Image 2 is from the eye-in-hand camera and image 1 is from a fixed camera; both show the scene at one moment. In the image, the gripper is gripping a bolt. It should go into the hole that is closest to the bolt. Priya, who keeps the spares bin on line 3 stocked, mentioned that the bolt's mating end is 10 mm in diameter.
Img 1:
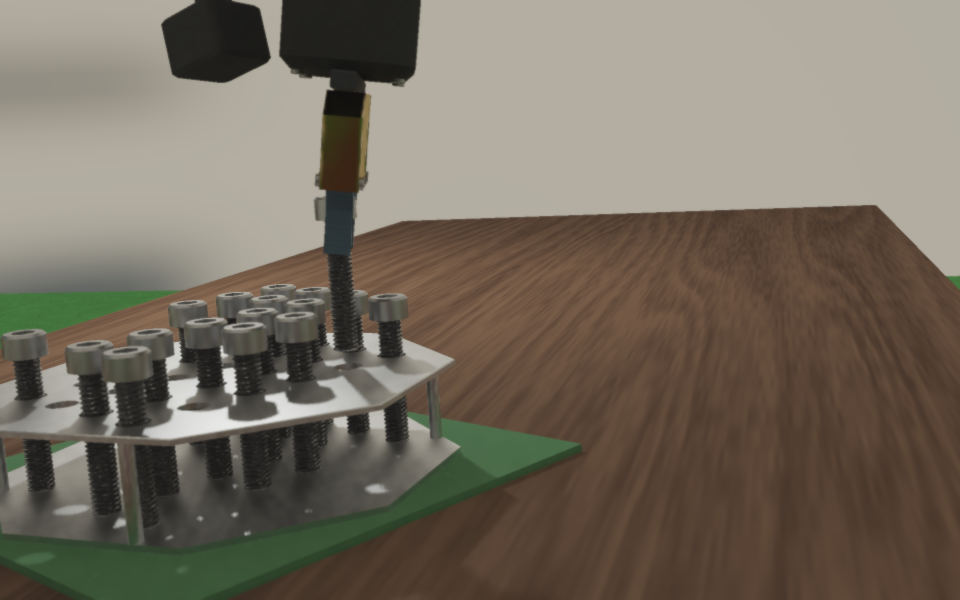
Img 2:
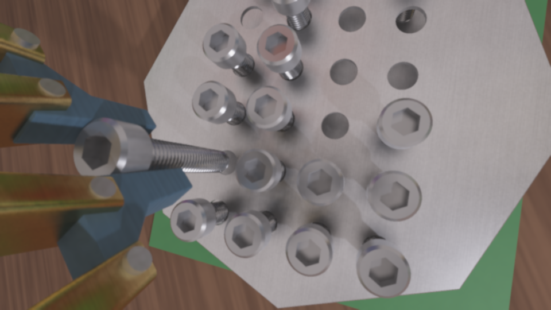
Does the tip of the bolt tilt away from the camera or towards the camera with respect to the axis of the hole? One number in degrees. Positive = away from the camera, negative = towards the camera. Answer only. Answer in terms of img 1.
0
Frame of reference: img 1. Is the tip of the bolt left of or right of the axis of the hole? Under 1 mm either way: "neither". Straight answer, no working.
neither
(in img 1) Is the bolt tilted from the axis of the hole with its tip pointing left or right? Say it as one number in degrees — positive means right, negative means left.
0
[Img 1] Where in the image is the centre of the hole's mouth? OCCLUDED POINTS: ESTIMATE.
(347, 366)
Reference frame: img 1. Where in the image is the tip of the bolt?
(346, 349)
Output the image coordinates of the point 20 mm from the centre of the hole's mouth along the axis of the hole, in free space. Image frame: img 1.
(343, 314)
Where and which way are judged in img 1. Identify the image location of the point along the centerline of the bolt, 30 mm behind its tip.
(340, 271)
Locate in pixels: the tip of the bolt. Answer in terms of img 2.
(219, 161)
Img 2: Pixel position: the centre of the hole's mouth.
(226, 162)
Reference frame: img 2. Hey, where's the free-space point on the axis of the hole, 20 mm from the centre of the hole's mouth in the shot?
(202, 160)
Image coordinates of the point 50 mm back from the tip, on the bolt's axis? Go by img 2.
(126, 153)
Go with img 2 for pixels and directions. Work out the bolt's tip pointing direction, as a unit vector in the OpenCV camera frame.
[0.26, 0.09, 0.96]
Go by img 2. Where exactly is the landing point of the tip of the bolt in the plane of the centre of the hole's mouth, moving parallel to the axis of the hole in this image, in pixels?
(226, 162)
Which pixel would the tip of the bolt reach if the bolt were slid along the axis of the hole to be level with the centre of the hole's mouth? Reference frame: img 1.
(347, 366)
